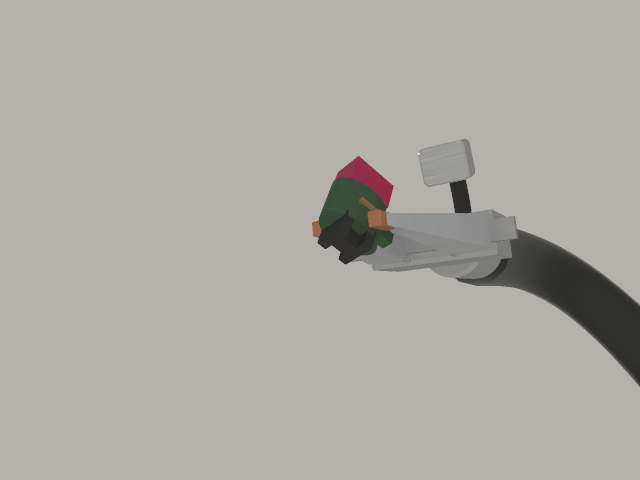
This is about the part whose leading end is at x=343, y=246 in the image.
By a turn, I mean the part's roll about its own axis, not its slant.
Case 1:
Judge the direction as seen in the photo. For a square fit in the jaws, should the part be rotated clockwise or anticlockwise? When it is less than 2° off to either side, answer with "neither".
Clockwise

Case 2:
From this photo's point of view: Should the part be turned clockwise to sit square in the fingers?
Yes

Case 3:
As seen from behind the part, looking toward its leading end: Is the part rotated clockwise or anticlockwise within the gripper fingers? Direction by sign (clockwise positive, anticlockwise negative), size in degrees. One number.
23.8
